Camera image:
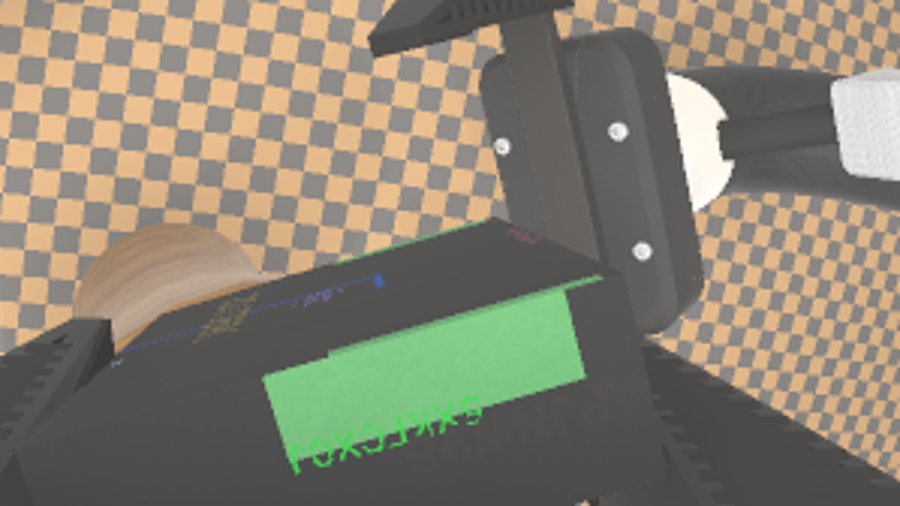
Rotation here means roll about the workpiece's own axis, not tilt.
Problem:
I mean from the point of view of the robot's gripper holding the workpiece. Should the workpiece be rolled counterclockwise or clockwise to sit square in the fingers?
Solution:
clockwise
